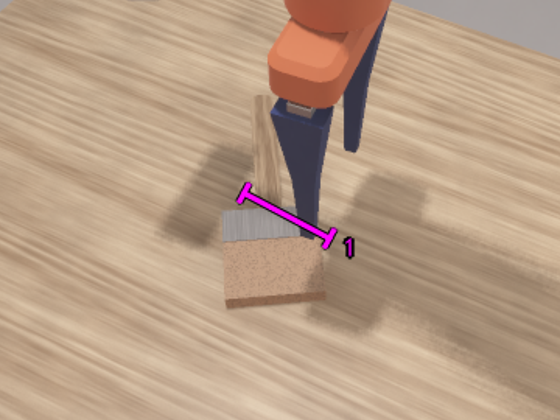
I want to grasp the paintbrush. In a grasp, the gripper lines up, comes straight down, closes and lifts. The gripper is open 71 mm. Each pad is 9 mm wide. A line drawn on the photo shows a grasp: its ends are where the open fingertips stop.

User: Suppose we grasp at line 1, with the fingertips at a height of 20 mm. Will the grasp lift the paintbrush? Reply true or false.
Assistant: false
